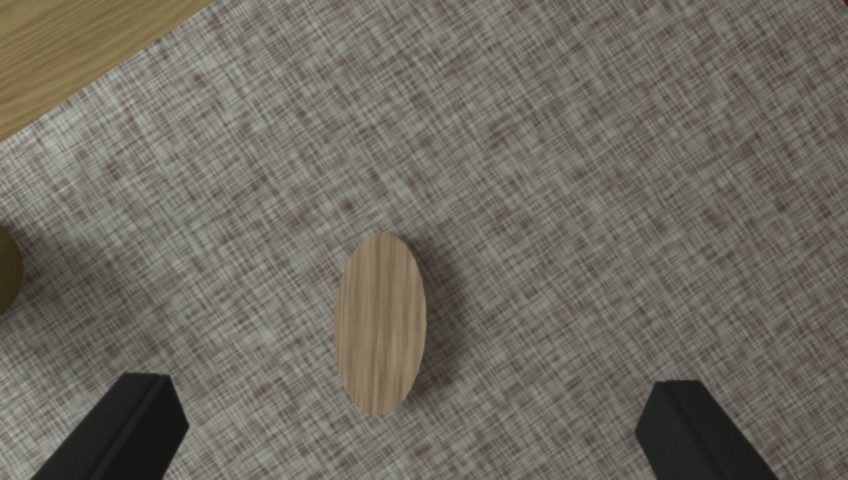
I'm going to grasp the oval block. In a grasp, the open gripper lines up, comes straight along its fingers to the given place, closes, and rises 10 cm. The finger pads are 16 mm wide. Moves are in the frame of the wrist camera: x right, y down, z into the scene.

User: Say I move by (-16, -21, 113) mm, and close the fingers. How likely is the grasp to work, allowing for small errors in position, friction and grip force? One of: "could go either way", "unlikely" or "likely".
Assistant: likely
